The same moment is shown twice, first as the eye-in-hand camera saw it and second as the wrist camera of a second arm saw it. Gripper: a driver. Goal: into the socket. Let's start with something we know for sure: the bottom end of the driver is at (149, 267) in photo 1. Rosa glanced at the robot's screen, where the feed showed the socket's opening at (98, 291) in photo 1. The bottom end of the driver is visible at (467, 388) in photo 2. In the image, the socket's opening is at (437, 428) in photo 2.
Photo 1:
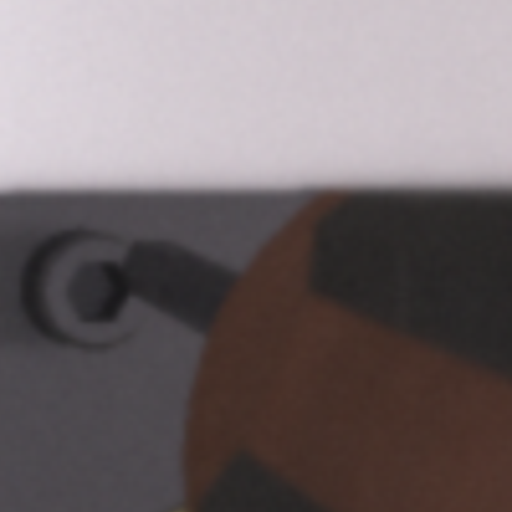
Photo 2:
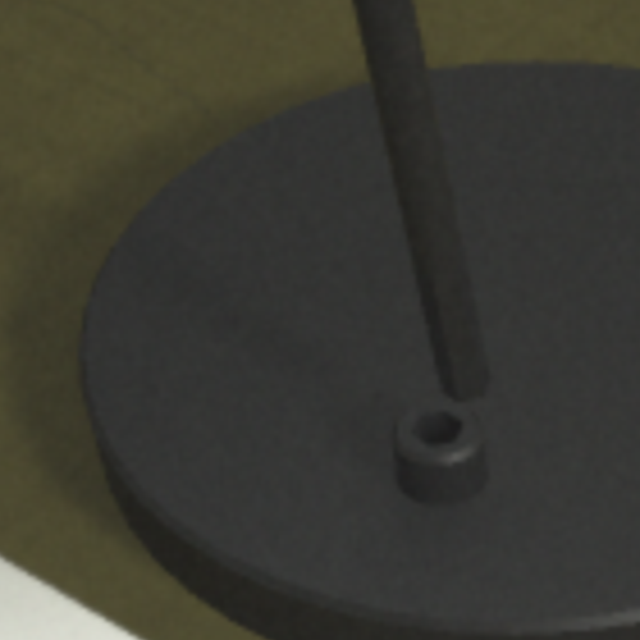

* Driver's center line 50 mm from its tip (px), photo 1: (454, 425)
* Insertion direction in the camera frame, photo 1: [-0.45, 0.00, 0.89]
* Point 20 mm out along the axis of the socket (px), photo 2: (409, 160)
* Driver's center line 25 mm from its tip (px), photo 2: (388, 25)
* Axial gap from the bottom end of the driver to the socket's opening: 3.4 mm
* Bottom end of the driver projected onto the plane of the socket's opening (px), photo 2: (470, 430)
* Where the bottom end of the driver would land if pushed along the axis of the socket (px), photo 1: (130, 264)
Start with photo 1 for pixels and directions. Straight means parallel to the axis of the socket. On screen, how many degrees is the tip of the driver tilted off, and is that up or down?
4°, up
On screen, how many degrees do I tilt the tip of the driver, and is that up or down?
4°, down
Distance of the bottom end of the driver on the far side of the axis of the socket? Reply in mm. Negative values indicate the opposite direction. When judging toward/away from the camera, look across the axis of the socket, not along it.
1.4
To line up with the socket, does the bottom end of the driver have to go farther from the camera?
No
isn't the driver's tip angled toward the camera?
no
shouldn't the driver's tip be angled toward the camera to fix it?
yes
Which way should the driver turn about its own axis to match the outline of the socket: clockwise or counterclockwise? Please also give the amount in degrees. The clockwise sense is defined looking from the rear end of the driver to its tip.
Clockwise, 1 degree
